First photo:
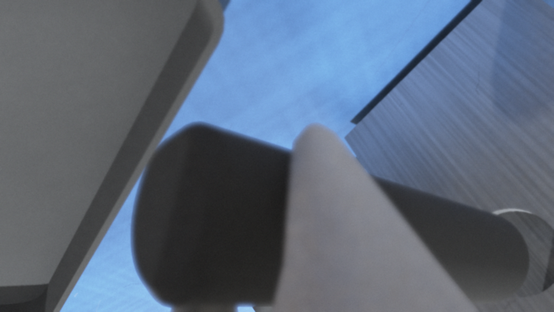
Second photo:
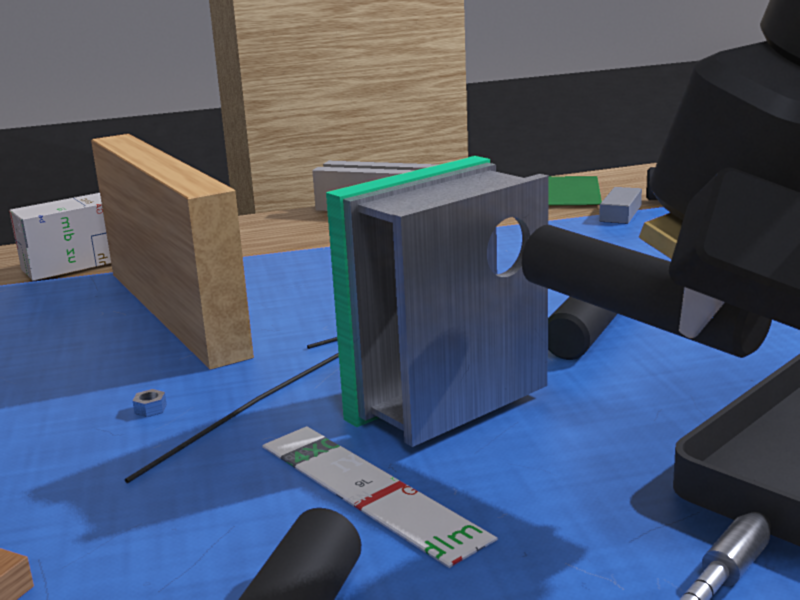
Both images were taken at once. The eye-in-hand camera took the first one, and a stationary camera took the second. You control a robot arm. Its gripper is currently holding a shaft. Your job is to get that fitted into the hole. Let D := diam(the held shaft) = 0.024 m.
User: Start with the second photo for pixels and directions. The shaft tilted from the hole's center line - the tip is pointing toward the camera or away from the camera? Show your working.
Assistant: Tip at (537, 252)
50 mm back along its center line: (644, 288)
If it were straight, that would be at (639, 283)
The difference has a component of 6.1 px away from the camera
At about 1.62 px/mm, that's 6.1 / 1.62 = 3.8 mm
Its tail end leans asin(3.8 / 50) = 4° that way, so its tip points toward the camera
So: toward
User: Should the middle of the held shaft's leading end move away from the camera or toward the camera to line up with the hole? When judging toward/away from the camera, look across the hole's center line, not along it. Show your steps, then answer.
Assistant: The second photo: tip at (537, 252), hole at (509, 247)
The first photo: tip at (483, 256), hole at (512, 251)
Let g be the gap along the axis, d the offset away from the second photo's camera, and s the offset downward in the second photo
s ≈ -1.2 mm
In the second photo it looks 11.5 mm out along the axis: 0.74 g + 0.68 d = 11.5
In the first photo it looks 6.6 mm out along the axis: 0.26 g + 0.9 d + 0.34 s = 6.6
Solving: g = 11.4 mm, d = 4.5 mm
So: toward
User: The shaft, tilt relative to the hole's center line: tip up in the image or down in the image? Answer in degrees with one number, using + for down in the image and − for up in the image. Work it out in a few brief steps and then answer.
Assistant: Tip at (537, 252)
50 mm back along its center line: (644, 288)
If it were straight, that would be at (639, 283)
The difference has a component of 3.6 px down in the image
At about 2.79 px/mm, that's 3.6 / 2.79 = 1.3 mm
Its tail end leans asin(1.3 / 50) = 1° that way, so its tip points up in the image
So: -1
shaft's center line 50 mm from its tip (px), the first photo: (372, 239)
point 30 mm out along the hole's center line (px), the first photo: (473, 244)
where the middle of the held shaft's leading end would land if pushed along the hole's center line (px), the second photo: (517, 246)
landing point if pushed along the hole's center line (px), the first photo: (496, 258)
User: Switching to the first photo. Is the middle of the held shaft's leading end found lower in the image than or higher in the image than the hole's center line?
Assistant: lower
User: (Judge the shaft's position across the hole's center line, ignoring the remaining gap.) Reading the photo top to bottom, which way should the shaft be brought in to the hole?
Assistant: Toward the top
